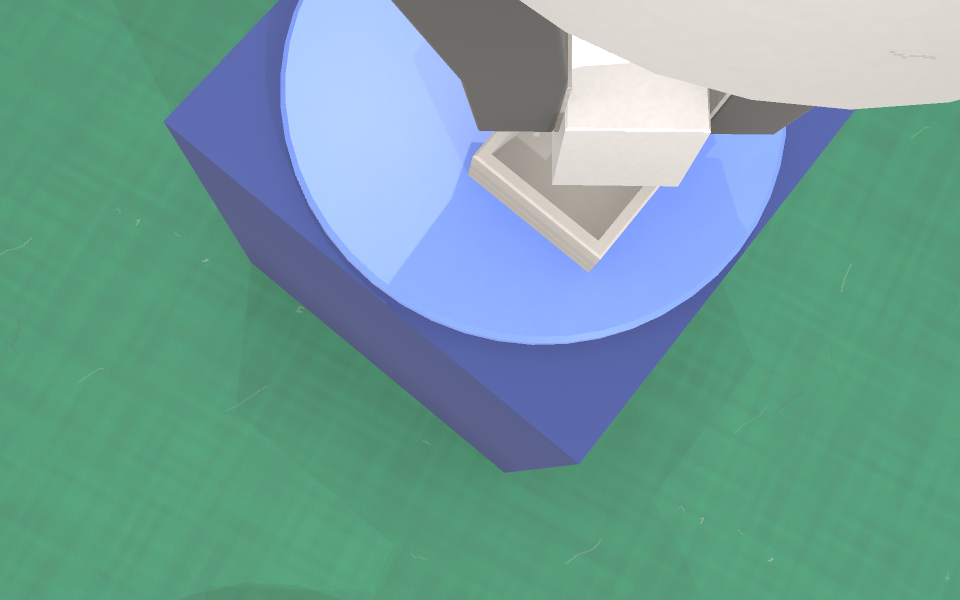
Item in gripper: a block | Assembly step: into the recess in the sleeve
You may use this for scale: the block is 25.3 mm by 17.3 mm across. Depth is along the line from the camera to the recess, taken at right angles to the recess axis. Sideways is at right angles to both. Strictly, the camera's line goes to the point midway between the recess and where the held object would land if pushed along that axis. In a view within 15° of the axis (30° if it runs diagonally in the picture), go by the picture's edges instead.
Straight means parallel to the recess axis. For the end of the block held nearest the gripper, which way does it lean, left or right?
left
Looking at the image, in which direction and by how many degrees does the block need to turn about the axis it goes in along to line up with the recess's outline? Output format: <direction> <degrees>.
clockwise 38
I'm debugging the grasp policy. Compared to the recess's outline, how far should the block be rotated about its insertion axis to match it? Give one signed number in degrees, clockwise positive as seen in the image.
38°
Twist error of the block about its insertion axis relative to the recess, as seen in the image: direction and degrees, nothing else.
counterclockwise 38°
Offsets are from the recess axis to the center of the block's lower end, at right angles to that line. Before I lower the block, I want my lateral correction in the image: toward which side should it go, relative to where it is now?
The right.
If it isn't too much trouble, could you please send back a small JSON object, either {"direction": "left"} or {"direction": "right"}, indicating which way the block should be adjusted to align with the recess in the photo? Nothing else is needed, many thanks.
{"direction": "right"}
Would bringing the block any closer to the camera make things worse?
No
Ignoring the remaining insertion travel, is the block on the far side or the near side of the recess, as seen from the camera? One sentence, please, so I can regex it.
It is on the far side.
